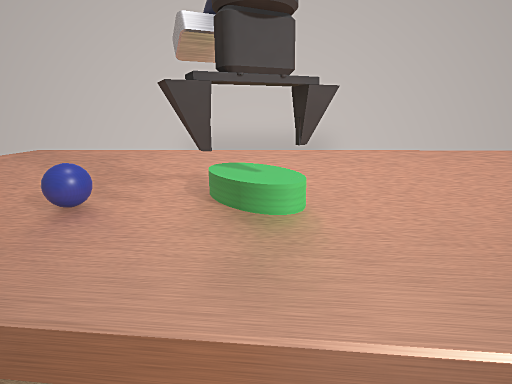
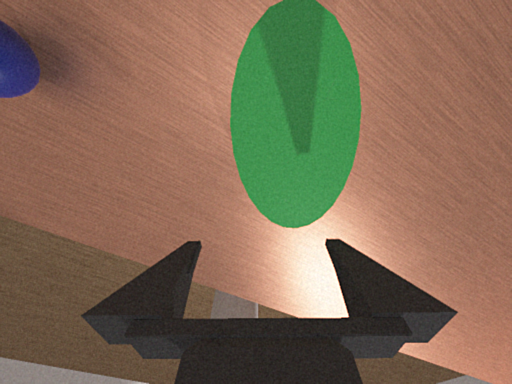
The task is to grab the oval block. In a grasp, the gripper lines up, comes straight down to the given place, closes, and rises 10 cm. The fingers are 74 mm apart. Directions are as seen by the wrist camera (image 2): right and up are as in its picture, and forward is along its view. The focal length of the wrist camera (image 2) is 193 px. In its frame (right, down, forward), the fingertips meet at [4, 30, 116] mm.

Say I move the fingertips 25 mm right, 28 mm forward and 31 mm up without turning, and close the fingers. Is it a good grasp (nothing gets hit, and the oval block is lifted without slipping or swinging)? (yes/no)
yes

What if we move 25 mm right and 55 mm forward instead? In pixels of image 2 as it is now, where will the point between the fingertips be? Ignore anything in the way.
[289, 226]

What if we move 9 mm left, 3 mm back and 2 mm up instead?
[248, 240]

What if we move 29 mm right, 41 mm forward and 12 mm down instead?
[297, 243]

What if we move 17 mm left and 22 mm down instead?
[234, 279]
